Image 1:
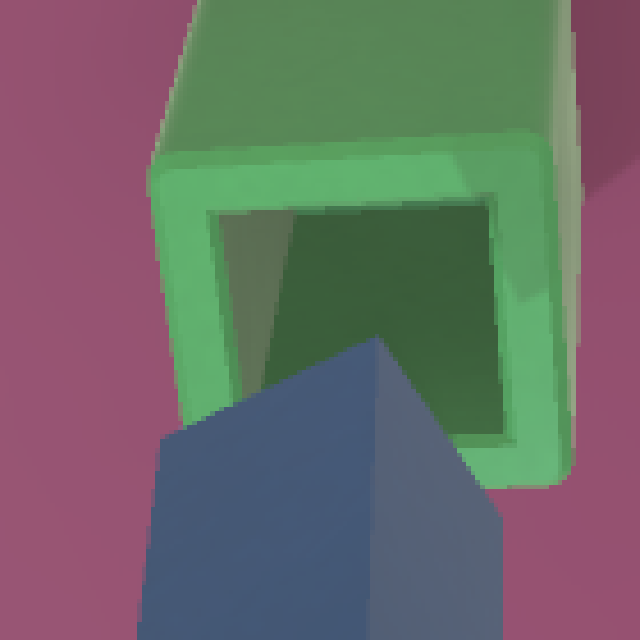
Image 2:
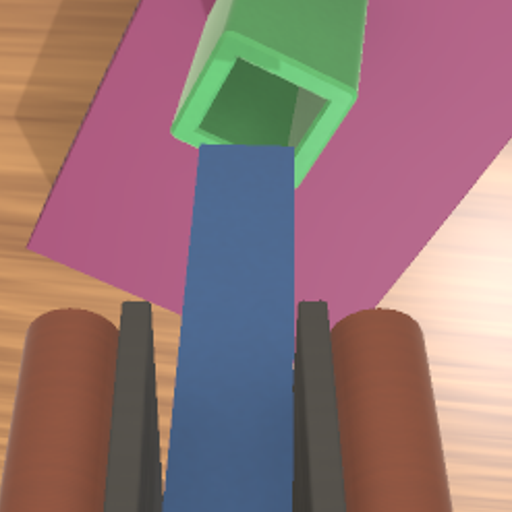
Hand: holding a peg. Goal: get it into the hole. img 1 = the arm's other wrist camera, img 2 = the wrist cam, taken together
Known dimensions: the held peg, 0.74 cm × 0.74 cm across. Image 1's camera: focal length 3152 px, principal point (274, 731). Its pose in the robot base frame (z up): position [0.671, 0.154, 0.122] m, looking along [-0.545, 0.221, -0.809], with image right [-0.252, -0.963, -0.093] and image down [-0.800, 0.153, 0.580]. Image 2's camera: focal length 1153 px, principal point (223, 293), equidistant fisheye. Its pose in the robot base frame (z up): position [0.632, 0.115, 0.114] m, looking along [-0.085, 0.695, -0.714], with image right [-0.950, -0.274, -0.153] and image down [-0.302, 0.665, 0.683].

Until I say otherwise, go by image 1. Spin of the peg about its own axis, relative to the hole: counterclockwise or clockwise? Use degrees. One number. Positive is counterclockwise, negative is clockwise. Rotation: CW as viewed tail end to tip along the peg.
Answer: 24
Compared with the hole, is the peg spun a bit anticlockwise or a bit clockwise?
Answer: anticlockwise
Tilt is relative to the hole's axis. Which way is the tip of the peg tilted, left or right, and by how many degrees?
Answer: Left, 3 degrees
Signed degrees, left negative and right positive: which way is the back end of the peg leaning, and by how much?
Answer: +3°
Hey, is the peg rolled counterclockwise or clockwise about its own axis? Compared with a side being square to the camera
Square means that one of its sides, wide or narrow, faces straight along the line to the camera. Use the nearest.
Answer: counterclockwise
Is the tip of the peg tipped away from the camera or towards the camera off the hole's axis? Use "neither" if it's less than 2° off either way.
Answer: towards
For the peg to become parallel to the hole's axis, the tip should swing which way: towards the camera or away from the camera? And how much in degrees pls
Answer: away, 5°
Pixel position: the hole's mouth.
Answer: (364, 329)
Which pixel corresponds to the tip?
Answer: (332, 477)
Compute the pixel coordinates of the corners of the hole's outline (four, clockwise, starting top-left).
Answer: (217, 217), (486, 201), (505, 437), (248, 450)
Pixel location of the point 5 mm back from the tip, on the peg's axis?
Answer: (326, 582)
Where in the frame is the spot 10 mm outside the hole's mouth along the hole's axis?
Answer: (340, 492)
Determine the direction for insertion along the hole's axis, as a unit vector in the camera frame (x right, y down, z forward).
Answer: [0.09, -0.58, 0.81]
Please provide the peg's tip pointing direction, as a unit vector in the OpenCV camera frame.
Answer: [0.04, -0.66, 0.75]
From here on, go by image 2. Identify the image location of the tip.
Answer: (246, 181)
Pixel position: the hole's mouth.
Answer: (261, 115)
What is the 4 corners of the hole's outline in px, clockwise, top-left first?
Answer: (237, 59), (327, 101), (283, 169), (197, 129)
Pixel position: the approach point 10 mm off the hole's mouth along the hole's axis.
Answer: (245, 186)
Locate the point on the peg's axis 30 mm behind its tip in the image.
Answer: (230, 483)
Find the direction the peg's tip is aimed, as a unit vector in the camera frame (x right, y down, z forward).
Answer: [0.05, -0.69, 0.72]
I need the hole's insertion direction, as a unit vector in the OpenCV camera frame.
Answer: [0.15, -0.68, 0.71]
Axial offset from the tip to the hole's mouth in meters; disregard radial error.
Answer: 0.0089 m
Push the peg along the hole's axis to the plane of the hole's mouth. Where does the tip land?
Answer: (260, 119)
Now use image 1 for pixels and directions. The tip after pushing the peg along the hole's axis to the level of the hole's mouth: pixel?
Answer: (354, 333)
